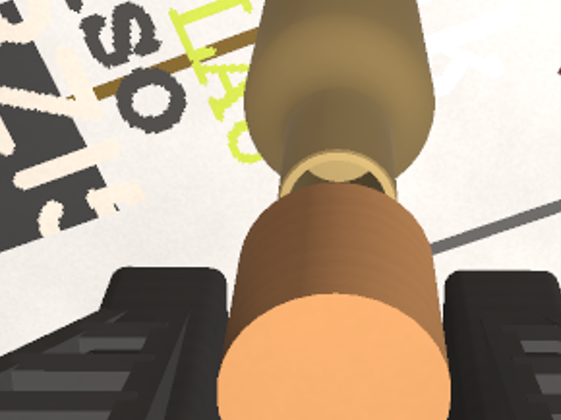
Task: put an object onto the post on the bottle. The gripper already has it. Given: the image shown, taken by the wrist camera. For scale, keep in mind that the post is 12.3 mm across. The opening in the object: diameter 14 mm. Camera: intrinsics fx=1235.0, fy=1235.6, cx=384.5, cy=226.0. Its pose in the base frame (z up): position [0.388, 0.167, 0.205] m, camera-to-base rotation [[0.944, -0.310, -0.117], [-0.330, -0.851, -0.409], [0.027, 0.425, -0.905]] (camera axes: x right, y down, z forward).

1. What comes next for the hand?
It's lined up and straight, so guide it straight on.

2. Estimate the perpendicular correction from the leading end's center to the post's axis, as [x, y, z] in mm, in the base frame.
[0.0, 0.0, 0.0]

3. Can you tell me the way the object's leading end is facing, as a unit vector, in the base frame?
[0.00, 0.00, -1.00]

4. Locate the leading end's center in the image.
(336, 270)

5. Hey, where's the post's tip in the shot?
(337, 206)

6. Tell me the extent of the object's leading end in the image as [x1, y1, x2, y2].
[239, 181, 433, 354]

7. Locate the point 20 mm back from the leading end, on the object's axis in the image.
(334, 390)

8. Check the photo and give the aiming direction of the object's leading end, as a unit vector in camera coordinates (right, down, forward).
[-0.03, -0.42, 0.91]

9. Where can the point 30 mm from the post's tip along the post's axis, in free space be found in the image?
(334, 362)

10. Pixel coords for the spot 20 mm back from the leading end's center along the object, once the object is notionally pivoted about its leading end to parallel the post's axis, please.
(334, 390)

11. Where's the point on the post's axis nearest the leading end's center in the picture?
(336, 270)

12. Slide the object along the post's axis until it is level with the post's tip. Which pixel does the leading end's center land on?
(337, 206)

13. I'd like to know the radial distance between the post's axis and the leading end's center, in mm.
0.0 mm
